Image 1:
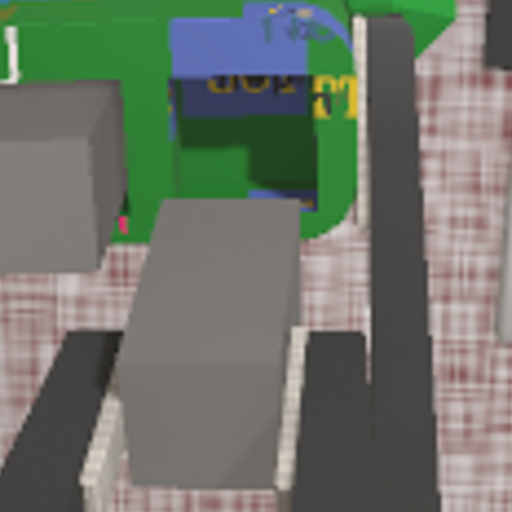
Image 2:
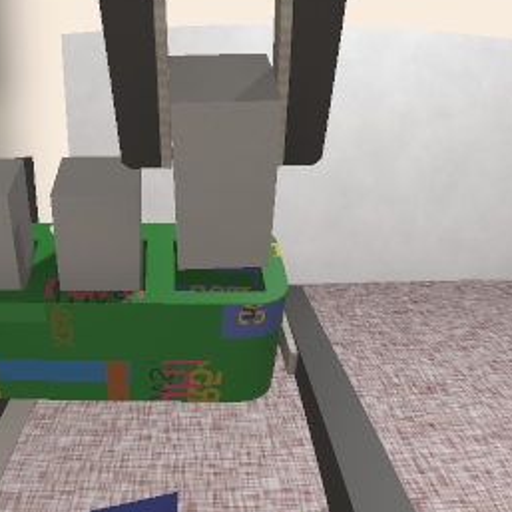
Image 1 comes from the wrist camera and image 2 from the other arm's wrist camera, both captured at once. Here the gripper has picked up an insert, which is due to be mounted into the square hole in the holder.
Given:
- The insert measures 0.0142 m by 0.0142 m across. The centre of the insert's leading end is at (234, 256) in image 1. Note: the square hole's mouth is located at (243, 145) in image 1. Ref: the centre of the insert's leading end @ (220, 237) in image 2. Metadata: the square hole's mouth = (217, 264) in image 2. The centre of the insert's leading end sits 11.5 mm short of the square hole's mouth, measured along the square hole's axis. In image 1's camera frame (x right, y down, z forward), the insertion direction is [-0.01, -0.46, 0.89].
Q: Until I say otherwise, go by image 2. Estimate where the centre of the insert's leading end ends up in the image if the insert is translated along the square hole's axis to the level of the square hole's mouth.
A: (216, 293)
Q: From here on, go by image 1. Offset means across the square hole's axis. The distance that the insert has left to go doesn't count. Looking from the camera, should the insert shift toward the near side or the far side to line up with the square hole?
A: Near side
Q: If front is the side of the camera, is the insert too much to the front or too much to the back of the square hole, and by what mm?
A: Too much to the back, 8.6 mm.
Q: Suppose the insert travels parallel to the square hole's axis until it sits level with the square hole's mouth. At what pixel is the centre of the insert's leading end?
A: (238, 217)
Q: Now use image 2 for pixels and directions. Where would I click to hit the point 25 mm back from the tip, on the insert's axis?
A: (221, 104)
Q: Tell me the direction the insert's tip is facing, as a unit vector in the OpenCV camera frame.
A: [0.06, 0.66, 0.75]
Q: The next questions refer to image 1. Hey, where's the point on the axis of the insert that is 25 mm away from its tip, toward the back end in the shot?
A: (207, 399)
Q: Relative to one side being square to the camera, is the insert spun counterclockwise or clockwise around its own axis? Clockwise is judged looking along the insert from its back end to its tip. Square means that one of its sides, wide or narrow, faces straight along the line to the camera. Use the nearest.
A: Counterclockwise
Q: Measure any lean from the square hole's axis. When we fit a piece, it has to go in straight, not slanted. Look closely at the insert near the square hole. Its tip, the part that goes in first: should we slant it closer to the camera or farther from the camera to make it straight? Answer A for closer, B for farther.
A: B
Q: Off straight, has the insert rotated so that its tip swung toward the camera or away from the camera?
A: Toward the camera
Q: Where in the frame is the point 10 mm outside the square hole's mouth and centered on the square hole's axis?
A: (240, 174)
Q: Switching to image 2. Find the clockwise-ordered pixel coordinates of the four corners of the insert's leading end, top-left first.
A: (176, 211), (258, 209), (268, 266), (178, 269)
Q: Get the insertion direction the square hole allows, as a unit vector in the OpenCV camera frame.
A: [0.00, 0.77, 0.64]
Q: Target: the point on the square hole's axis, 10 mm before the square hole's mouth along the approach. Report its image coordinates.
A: (221, 218)
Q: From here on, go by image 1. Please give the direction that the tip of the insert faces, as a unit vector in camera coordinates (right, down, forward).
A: [0.04, -0.59, 0.81]
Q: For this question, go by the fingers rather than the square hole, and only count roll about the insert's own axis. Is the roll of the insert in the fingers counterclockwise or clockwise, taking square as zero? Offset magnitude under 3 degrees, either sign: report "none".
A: none
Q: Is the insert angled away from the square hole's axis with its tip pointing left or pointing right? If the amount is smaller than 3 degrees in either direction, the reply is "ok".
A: ok
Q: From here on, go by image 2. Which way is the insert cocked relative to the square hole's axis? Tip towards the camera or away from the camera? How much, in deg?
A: Away, 9 degrees
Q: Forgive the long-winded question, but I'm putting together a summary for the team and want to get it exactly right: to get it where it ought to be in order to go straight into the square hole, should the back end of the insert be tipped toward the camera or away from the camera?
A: Away
